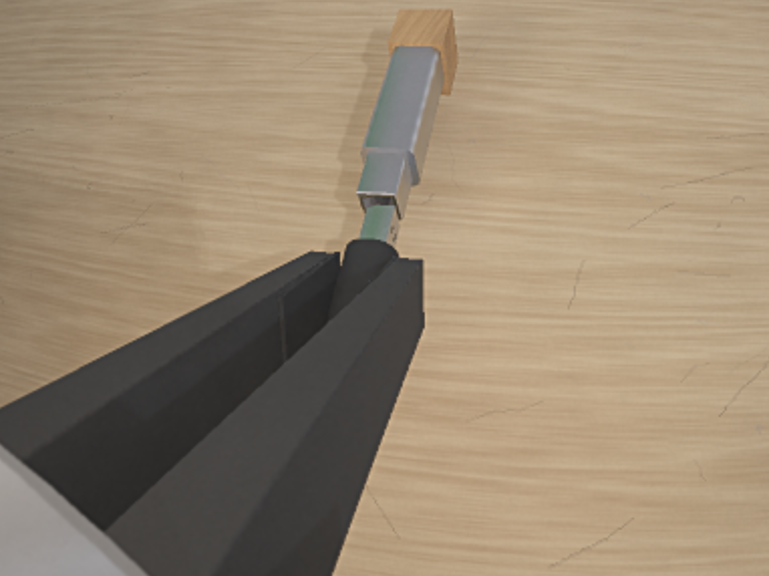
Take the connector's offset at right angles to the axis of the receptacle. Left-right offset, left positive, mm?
-1.3 mm
